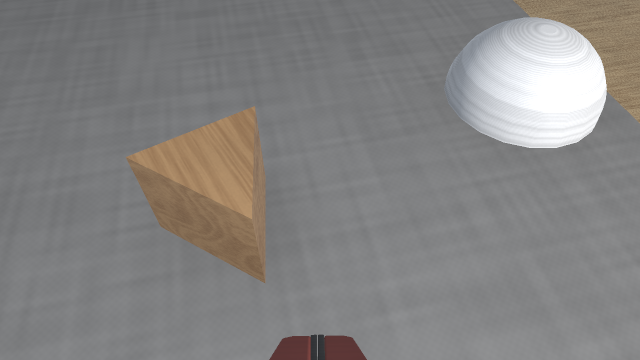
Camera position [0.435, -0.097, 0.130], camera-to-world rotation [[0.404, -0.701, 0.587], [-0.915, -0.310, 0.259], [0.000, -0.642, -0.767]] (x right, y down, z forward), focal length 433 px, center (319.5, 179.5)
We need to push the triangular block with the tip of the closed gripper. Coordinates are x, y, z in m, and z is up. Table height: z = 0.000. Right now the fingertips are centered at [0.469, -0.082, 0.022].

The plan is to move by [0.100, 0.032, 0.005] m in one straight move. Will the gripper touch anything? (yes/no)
no
